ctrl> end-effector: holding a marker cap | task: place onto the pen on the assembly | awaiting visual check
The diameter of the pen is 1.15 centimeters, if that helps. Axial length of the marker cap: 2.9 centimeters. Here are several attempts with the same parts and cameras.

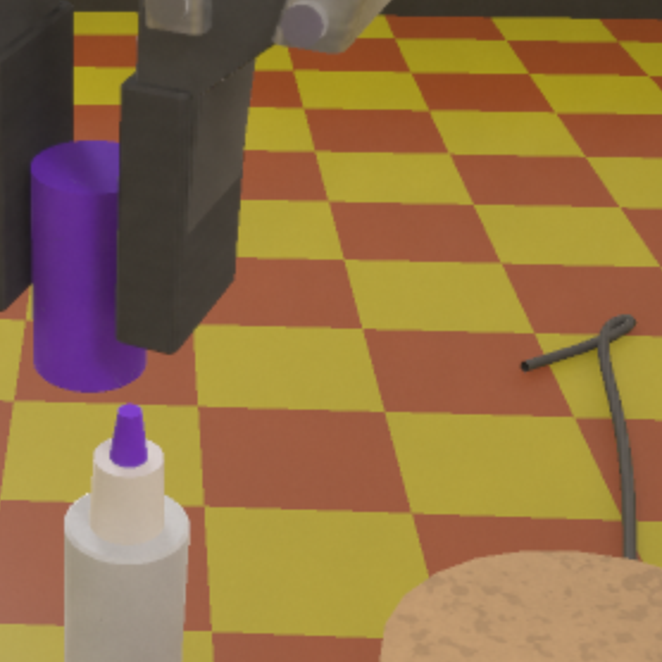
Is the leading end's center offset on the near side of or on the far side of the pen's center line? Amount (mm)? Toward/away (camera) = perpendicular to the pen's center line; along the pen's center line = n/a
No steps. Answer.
near side, 7.9 mm
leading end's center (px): (89, 362)

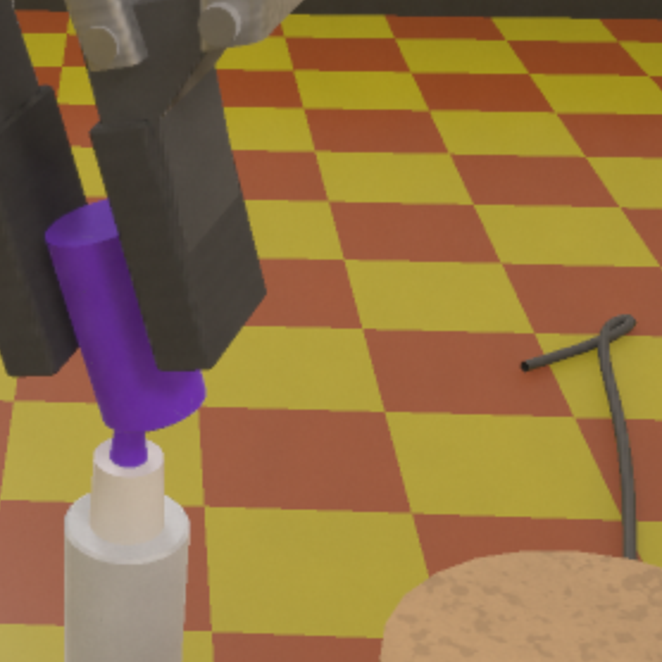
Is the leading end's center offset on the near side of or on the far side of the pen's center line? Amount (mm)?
near side, 2.1 mm
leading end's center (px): (154, 405)

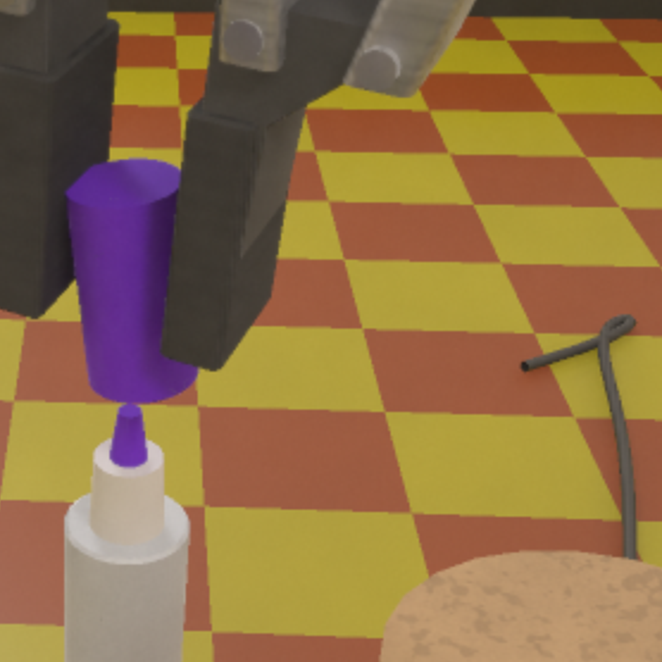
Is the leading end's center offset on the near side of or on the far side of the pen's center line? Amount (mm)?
near side, 4.2 mm
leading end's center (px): (143, 375)

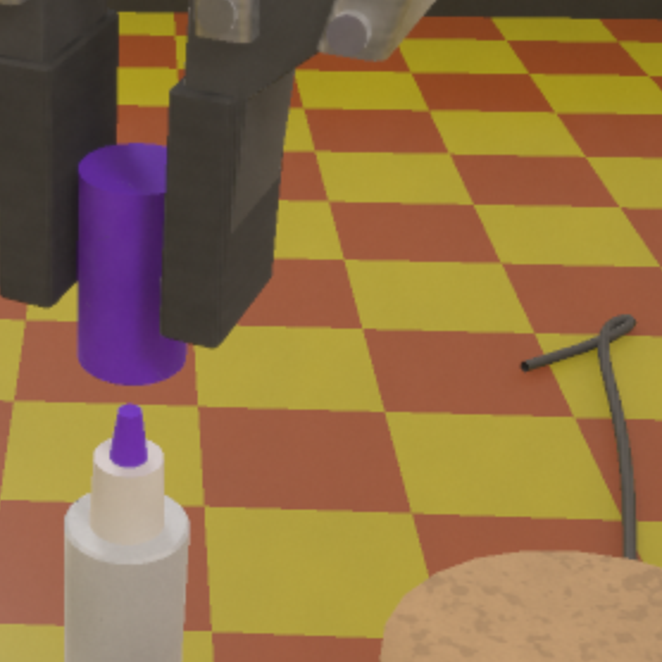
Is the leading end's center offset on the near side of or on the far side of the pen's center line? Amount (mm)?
0.0 mm
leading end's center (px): (131, 357)

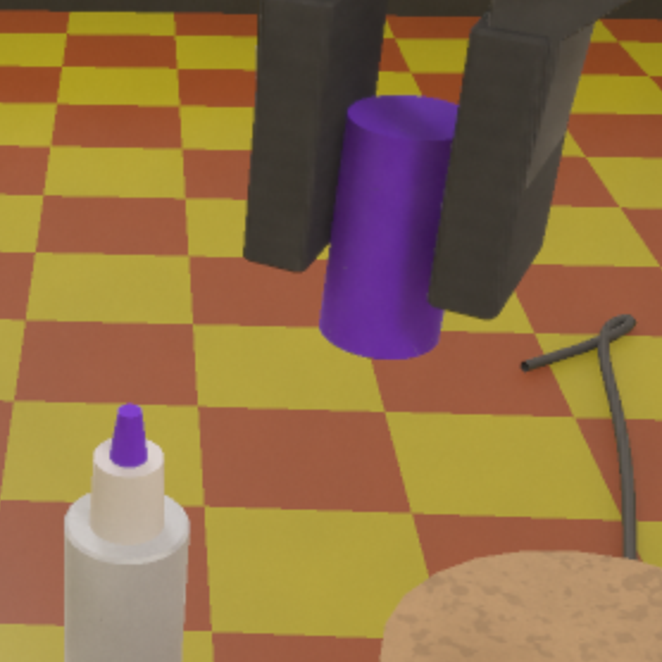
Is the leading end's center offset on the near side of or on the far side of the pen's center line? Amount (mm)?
near side, 8.5 mm
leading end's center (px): (378, 332)

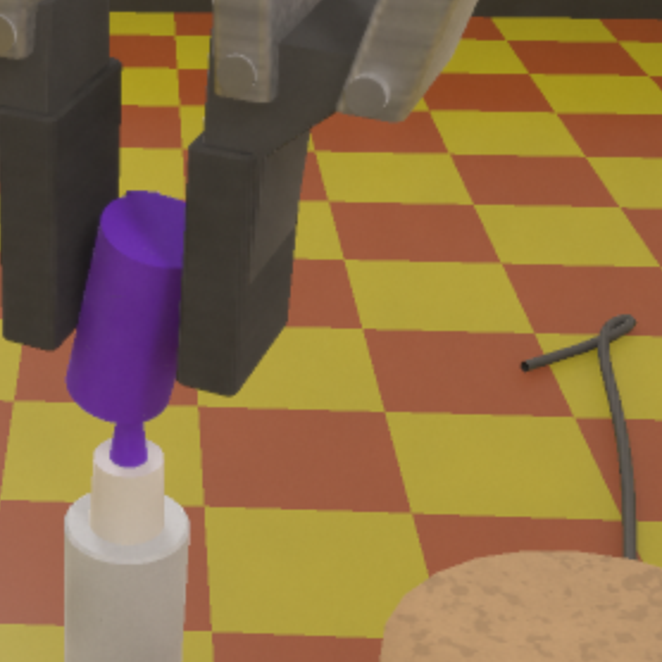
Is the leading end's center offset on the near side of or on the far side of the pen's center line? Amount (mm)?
far side, 1.1 mm
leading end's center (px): (117, 387)
